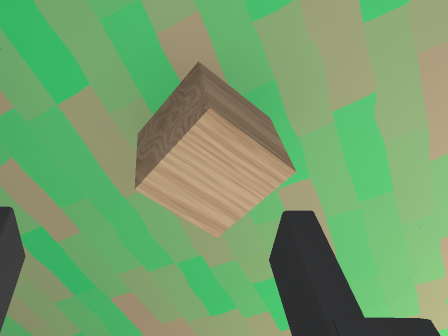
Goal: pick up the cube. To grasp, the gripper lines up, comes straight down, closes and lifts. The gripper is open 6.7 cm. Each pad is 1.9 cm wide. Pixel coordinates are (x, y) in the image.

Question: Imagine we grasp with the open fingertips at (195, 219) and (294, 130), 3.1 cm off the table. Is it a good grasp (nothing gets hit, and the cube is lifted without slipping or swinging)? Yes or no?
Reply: Yes
